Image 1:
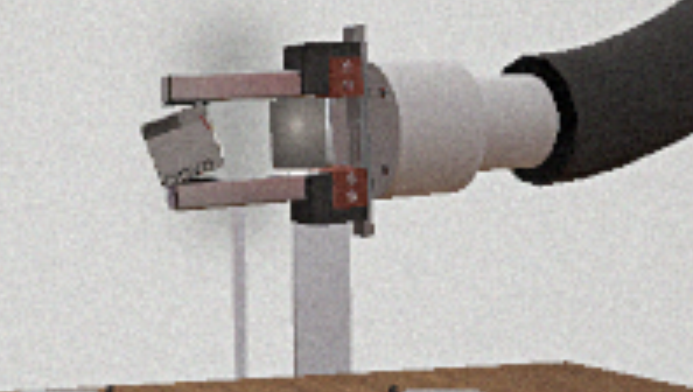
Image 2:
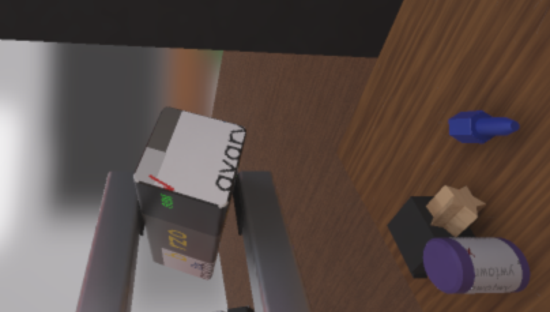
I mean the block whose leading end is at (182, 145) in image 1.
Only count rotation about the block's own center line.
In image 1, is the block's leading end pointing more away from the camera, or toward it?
toward

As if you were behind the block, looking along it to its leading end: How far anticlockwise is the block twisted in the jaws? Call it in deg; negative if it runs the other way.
-18
